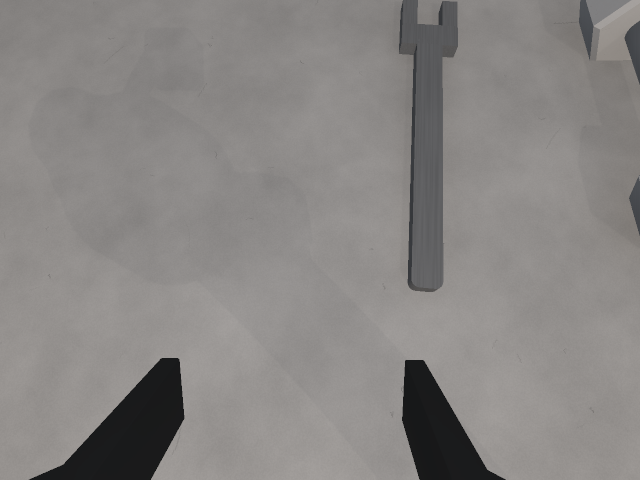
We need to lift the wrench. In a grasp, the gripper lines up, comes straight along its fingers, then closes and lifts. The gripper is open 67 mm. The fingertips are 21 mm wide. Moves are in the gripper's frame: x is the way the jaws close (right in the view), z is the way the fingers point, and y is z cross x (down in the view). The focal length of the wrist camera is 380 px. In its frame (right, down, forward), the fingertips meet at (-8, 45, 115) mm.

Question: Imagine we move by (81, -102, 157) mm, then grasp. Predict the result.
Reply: It's held firmly, and lifts cleanly.

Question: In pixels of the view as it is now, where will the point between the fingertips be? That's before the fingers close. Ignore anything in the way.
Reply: (435, 106)
